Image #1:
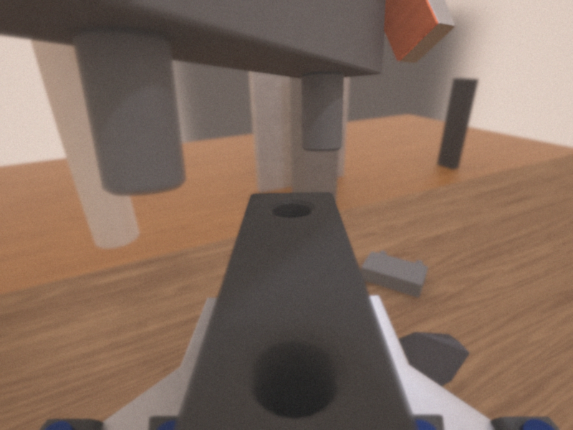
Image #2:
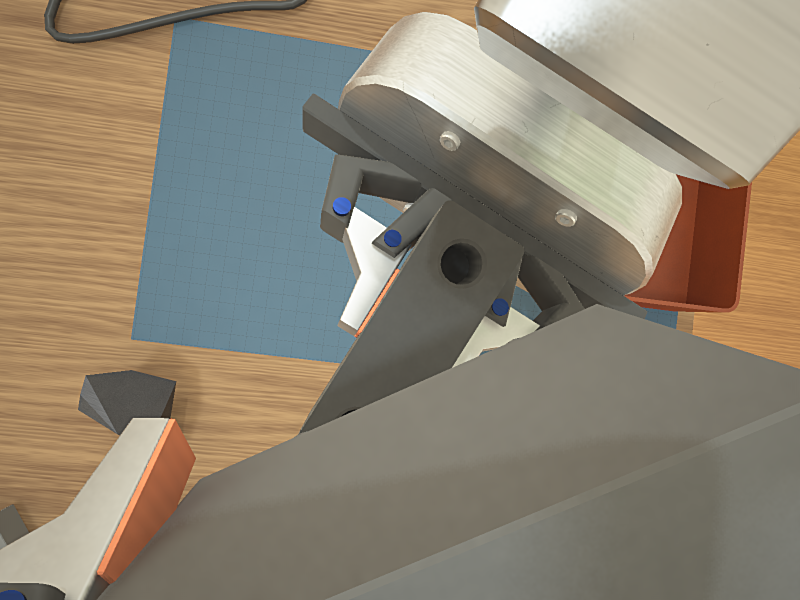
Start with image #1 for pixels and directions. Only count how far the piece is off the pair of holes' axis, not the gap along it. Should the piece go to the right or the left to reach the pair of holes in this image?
The right
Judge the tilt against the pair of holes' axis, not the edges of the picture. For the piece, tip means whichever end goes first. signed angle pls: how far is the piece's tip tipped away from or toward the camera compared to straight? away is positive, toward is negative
-6°
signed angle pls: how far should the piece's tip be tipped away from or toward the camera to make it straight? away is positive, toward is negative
+6°
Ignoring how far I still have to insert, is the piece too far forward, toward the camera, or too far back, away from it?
It's too far back.
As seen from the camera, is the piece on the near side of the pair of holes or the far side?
far
